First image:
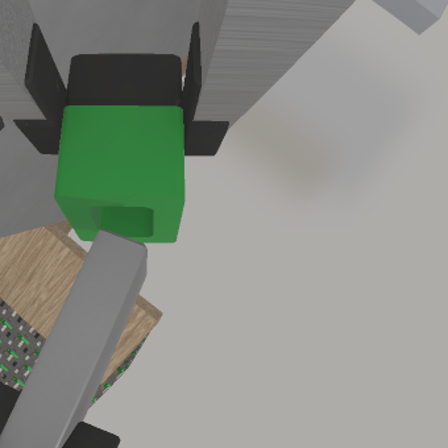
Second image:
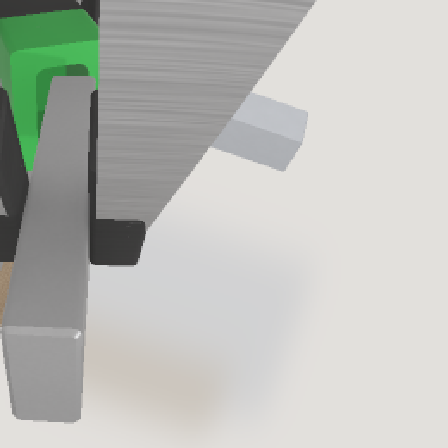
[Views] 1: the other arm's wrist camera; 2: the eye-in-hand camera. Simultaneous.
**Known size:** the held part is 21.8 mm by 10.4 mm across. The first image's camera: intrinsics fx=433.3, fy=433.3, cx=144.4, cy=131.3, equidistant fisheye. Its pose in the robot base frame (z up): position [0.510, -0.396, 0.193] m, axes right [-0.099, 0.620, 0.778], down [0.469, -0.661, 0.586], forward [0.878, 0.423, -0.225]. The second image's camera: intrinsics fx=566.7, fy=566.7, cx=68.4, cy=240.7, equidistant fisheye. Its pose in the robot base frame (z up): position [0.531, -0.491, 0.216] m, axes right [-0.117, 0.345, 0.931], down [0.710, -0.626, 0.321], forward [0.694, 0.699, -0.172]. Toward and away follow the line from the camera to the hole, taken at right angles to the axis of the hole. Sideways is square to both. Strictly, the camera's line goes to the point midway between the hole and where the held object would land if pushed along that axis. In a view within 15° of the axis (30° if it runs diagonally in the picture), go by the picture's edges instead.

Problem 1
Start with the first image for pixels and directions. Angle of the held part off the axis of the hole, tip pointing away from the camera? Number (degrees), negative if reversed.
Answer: 5
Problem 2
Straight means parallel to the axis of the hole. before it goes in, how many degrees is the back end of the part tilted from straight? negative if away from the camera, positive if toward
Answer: +5°
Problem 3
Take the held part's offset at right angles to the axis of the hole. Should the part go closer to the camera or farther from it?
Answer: Farther
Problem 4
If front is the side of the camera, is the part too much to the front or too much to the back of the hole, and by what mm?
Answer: Too much to the front, 2.4 mm.
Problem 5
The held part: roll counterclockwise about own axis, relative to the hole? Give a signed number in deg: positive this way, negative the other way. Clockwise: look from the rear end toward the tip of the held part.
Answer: 0
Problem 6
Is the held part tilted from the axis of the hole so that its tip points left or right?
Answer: right
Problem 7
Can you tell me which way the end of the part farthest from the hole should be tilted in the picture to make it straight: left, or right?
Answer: Right
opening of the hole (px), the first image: [123, 223]
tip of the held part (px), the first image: [125, 252]
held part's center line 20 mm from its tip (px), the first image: [88, 336]
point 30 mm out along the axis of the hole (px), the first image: [119, 357]
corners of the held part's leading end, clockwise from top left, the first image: [103, 228], [145, 244], [144, 272], [110, 258]
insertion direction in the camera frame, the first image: [0.02, -0.88, 0.47]
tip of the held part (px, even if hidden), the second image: [74, 115]
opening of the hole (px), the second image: [62, 108]
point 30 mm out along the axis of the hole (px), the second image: [101, 180]
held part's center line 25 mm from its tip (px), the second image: [67, 170]
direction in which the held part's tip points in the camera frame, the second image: [0.06, -0.64, 0.76]
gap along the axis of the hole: 7.2 mm
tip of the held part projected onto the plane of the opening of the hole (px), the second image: [65, 100]
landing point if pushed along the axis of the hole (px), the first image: [126, 220]
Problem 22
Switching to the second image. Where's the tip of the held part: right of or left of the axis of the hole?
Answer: right
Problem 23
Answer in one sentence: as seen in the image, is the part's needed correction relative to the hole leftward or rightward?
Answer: Its needed correction is leftward.
